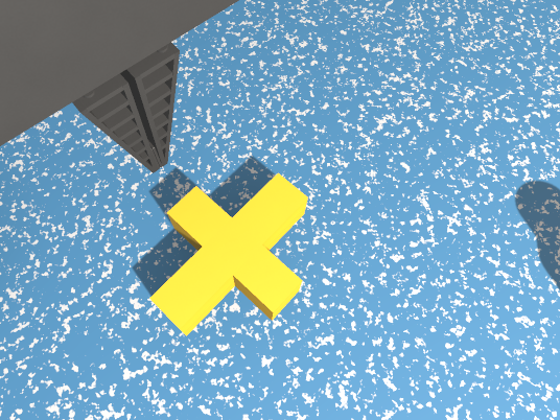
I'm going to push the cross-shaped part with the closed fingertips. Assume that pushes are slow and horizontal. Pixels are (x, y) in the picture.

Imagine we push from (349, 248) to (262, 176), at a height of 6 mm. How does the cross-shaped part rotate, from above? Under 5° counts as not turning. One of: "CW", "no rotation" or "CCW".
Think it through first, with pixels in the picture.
In the picture, it goes mostly left.
The center of mass is at (233, 252).
The push's line passes above the center of mass.
Pushing left, above the center of mass, turns it counterclockwise.
Answer: CCW
